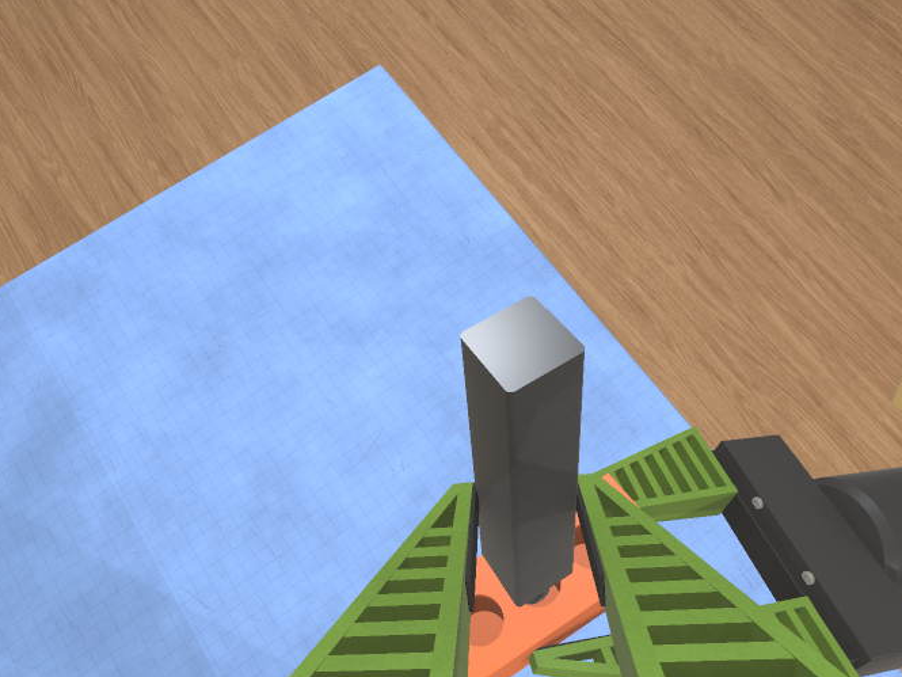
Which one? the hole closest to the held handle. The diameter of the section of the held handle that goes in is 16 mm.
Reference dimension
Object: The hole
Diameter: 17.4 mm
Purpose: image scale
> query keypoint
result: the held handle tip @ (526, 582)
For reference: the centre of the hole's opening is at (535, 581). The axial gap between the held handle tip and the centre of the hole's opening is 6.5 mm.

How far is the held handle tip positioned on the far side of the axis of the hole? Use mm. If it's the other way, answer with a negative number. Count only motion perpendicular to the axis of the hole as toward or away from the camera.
-2

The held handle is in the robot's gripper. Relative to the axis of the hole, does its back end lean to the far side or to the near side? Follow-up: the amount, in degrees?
near side, 0.1°

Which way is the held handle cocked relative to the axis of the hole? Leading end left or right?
left
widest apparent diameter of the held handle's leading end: 44 px
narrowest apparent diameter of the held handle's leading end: 41 px
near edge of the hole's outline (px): (538, 607)
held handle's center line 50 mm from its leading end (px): (525, 525)
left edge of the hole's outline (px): (511, 583)
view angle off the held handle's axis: 17.2°
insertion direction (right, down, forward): [0.17, 0.58, 0.80]
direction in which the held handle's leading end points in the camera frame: [0.14, 0.58, 0.80]
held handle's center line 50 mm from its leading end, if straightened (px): (520, 525)
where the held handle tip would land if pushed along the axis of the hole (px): (527, 587)
